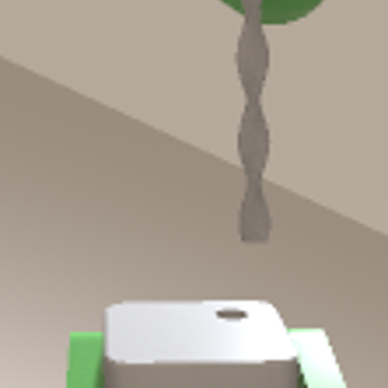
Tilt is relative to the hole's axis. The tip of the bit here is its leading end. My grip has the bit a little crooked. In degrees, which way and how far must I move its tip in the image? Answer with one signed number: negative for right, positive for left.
3°

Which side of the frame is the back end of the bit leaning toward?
Left

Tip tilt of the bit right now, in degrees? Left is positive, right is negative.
-3°

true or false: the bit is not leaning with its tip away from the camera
true

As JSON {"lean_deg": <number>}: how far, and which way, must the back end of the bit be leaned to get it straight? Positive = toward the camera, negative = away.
{"lean_deg": 10}

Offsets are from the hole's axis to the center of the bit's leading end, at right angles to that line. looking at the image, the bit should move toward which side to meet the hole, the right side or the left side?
the left side

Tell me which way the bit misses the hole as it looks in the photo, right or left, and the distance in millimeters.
Right, 2.9 millimeters

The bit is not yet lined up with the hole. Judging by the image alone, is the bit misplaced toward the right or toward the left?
Toward the right
